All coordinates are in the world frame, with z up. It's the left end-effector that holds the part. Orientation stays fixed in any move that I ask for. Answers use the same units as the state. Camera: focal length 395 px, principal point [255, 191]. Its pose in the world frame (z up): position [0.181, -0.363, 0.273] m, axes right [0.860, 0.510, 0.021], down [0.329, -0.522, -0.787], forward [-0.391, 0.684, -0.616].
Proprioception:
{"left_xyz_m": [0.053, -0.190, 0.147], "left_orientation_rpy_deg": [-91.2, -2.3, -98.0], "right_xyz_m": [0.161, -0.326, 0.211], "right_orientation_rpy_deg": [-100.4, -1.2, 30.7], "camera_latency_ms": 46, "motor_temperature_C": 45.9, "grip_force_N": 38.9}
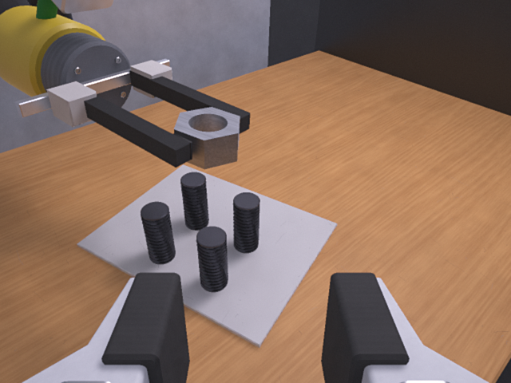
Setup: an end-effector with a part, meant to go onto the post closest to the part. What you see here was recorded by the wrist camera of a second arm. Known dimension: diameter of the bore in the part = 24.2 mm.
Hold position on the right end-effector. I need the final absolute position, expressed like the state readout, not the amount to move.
[0.161, -0.326, 0.211]
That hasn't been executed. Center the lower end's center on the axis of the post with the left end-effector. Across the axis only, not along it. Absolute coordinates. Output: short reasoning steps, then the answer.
Now at [0.053, -0.190, 0.147]
Move by [-0.001, -0.002, 0.000]
x: 0.053 - 0.001 = 0.052
y: -0.190 - 0.002 = -0.192
z: 0.147 + 0.000 = 0.147
So: [0.052, -0.192, 0.147]
